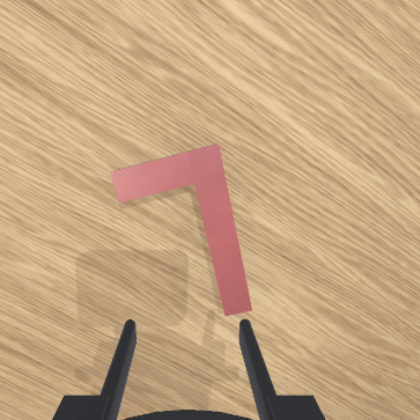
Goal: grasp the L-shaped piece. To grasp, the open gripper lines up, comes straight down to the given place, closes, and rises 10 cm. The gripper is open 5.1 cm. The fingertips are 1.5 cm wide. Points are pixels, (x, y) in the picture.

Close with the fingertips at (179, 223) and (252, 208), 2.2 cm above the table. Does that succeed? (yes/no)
yes
